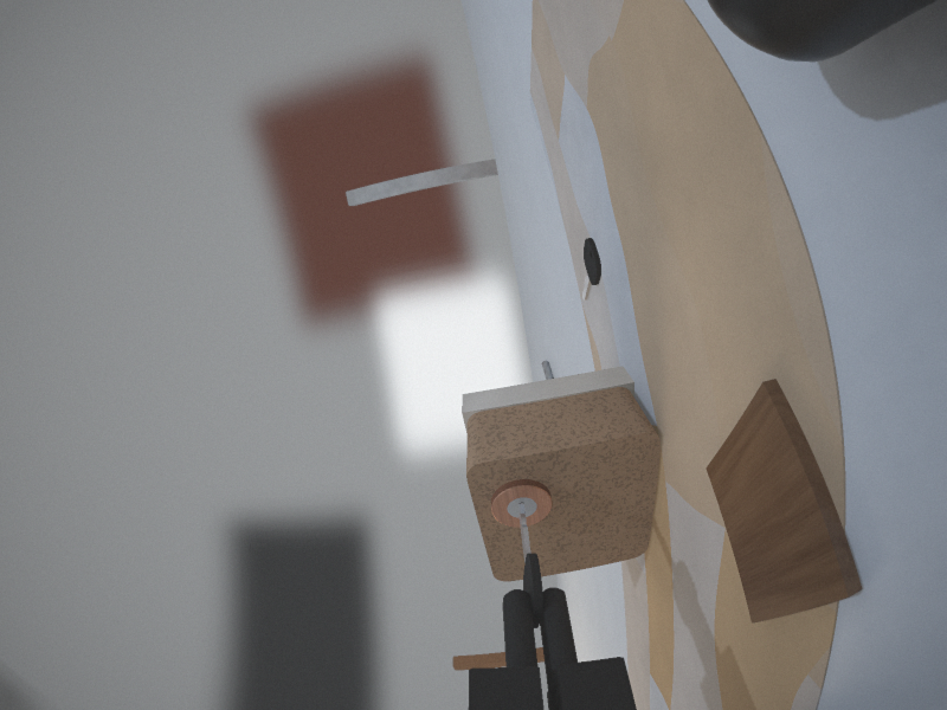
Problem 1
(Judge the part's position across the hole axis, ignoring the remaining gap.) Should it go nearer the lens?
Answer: No

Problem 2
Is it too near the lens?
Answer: Yes

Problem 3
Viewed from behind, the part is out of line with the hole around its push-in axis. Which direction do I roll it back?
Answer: Counterclockwise
